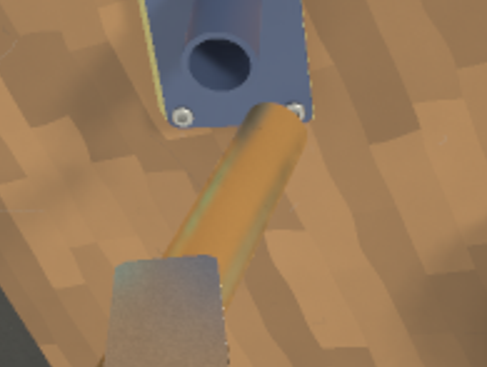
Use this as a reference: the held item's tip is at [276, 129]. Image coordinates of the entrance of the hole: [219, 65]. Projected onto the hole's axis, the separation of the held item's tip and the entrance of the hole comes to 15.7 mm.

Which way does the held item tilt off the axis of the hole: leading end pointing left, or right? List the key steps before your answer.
Leading end at [276, 129]
30 mm back along its center line: [221, 230]
If it were straight, that would be at [274, 235]
The difference has a component of 52.7 px left
At about 5.63 px/mm, that's 52.7 / 5.63 = 9.4 mm
Its back end leans asin(9.4 / 30) = 18° that way, so its leading end points right
Answer: Right
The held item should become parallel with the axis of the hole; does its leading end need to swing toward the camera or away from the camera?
Away
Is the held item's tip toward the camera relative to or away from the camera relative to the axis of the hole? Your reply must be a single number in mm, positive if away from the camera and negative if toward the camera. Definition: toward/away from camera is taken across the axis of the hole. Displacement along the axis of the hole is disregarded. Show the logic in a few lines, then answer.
Leading end at [276, 129], hole at [219, 65]
Gap along the axis ≈ 15.7 mm
Pushed straight in, it lands at [276, 86]
Its miss has a component of 15.2 px away from the camera
Scale that way ≈ 3.66 px/mm
Offset = 15.2 / 3.66 = 4.2 mm
Answer: 4.2
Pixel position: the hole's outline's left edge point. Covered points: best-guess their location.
[188, 62]
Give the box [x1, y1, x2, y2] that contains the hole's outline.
[188, 38, 250, 91]
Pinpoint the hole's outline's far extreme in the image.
[217, 91]
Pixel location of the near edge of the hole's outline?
[220, 38]
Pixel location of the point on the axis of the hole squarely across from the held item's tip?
[213, 106]
